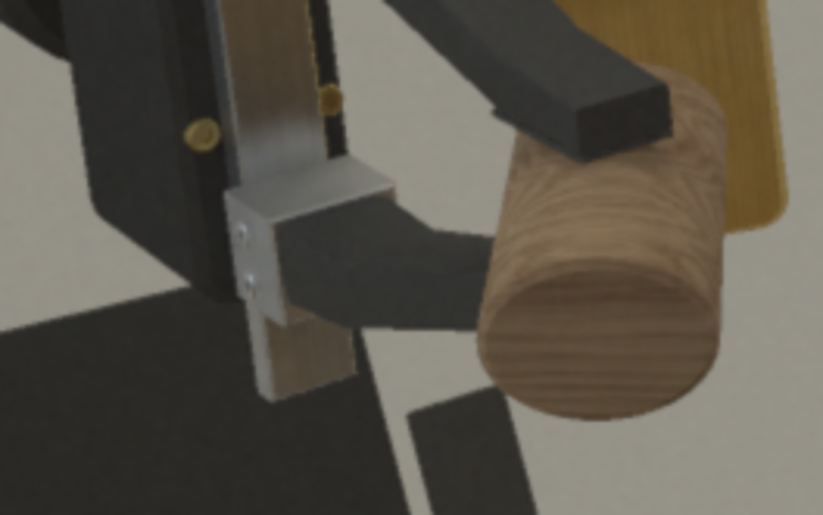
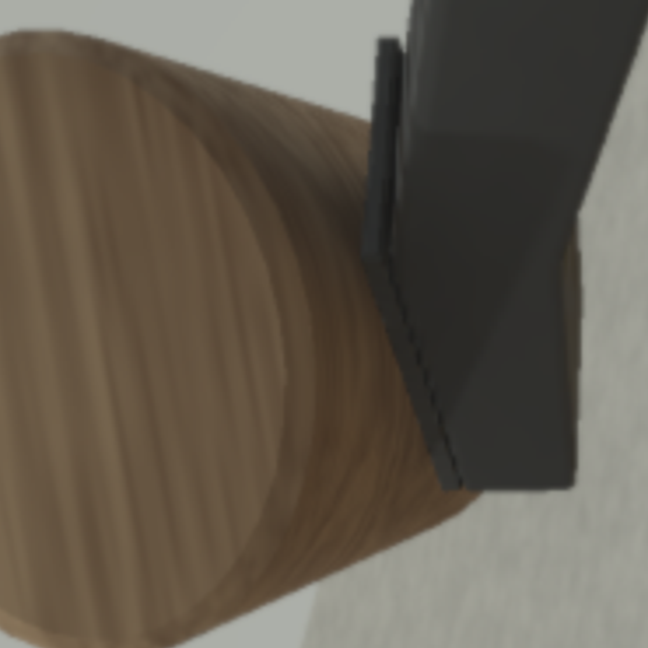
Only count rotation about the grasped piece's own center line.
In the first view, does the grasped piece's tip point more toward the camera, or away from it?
Toward
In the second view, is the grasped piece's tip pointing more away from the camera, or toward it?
Away
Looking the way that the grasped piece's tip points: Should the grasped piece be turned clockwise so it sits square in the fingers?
Yes
